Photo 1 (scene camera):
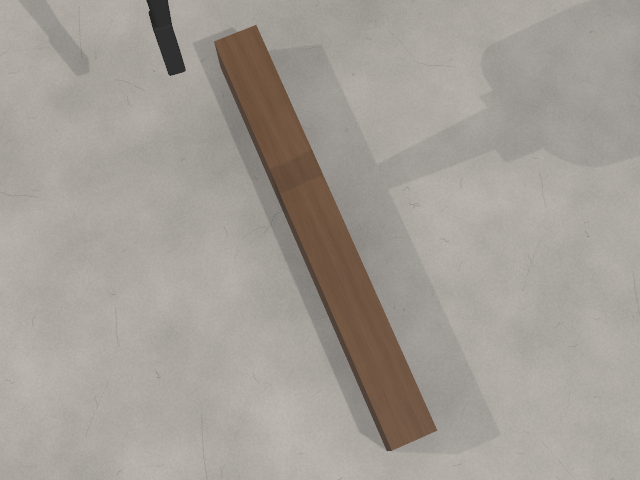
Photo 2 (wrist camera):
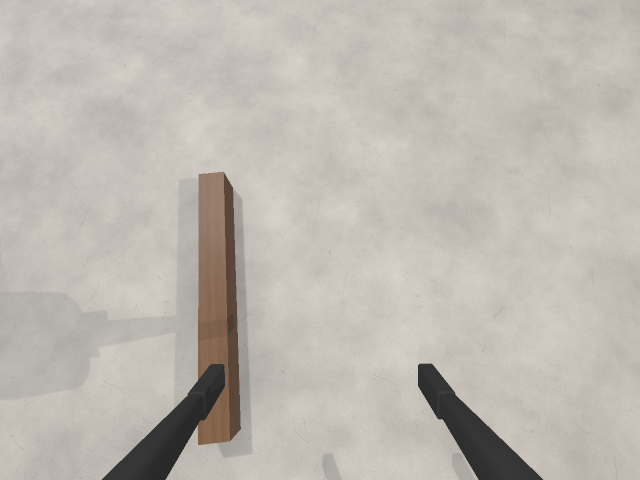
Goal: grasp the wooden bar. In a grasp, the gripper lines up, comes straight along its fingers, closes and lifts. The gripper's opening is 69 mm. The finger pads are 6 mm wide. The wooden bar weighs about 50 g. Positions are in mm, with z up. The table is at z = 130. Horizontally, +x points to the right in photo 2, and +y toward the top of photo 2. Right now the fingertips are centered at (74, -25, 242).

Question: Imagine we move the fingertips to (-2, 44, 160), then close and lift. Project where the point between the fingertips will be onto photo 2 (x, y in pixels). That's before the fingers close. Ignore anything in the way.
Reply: (206, 250)

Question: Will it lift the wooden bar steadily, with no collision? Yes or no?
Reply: No

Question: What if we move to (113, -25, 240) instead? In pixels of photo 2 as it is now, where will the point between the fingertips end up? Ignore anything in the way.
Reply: (428, 374)

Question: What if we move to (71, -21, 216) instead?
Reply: (314, 359)
